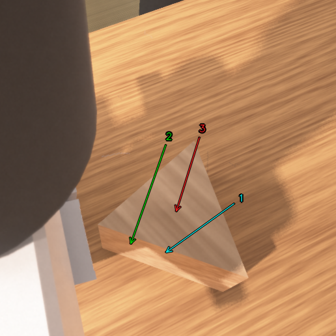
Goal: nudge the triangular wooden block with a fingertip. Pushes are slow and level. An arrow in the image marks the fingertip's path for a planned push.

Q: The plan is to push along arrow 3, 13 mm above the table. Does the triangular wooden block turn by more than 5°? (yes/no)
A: yes
